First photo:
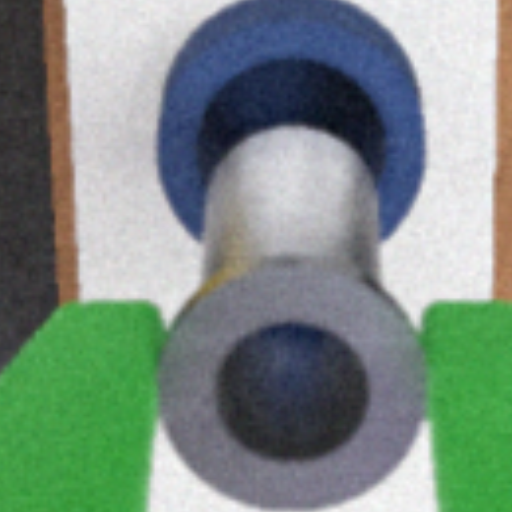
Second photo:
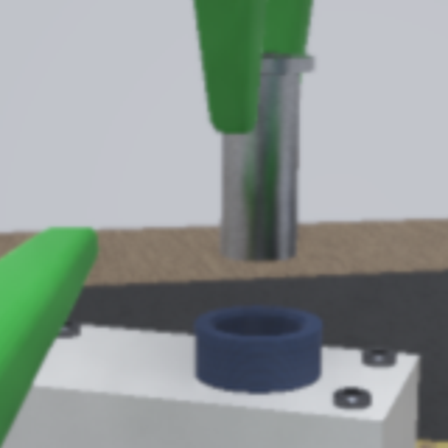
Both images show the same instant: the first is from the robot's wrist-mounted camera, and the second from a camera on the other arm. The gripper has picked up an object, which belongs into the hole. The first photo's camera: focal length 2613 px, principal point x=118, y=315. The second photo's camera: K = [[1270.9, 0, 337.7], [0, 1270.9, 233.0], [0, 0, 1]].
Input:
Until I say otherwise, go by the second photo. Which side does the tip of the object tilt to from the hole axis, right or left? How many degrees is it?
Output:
0°
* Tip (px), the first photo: x=291, y=208
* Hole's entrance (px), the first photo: x=291, y=152
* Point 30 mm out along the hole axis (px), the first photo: x=290, y=321
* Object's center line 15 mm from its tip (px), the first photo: x=291, y=295
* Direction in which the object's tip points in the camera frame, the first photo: [0.06, -0.39, 0.92]
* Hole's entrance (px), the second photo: x=258, y=322
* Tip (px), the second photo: x=258, y=253
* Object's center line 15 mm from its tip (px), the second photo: x=260, y=153
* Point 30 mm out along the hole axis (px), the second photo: x=261, y=124
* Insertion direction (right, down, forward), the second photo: [-0.02, 0.98, 0.20]
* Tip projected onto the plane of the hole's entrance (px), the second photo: x=258, y=322
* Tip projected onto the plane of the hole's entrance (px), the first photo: x=291, y=154
